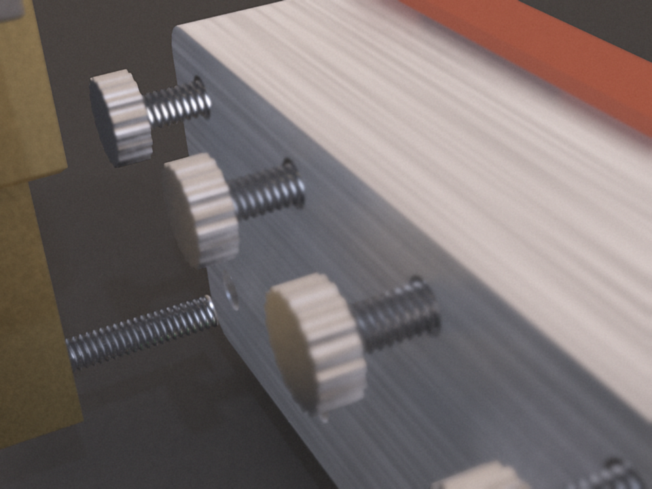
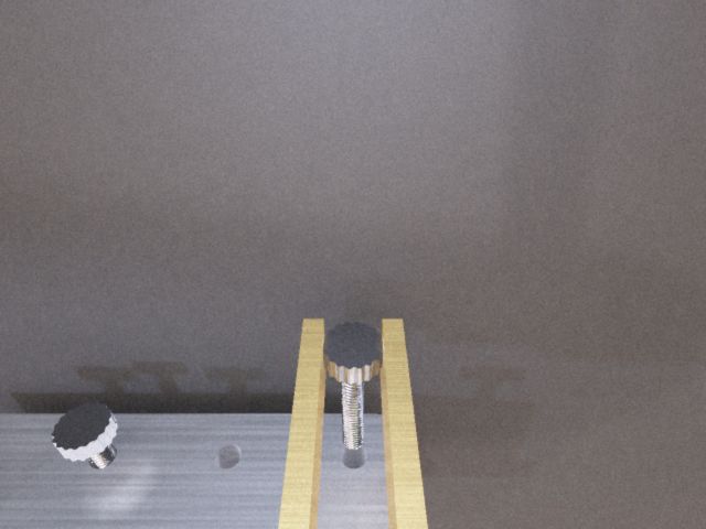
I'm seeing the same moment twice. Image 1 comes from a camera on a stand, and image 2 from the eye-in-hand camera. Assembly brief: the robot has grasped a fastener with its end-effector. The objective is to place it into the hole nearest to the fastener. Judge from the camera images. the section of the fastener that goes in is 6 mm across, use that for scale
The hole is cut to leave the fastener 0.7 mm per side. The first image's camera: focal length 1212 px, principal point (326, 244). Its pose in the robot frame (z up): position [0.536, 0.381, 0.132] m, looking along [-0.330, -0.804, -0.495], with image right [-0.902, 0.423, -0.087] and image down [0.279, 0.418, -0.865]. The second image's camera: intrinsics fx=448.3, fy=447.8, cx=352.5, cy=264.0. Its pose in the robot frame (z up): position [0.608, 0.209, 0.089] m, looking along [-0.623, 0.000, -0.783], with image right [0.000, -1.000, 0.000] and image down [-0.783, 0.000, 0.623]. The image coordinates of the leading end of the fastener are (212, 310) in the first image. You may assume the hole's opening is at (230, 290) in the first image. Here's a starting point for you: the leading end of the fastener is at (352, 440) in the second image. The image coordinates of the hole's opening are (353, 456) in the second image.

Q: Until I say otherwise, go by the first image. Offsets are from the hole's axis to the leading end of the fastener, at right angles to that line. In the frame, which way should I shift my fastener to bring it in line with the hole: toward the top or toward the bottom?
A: top
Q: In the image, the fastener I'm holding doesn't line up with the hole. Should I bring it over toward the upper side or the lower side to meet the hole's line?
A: upper
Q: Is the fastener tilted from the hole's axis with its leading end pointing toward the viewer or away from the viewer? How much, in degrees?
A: 0°
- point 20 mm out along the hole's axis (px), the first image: (120, 325)
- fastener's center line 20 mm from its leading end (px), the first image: (101, 345)
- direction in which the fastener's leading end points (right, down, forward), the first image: [0.90, -0.28, 0.33]
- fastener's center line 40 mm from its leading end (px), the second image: (352, 348)
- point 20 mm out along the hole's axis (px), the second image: (353, 416)
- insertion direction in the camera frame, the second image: [0.00, 0.78, 0.62]
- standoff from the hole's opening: 3.9 mm
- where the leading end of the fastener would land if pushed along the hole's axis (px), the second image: (352, 447)
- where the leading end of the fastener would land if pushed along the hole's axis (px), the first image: (233, 303)
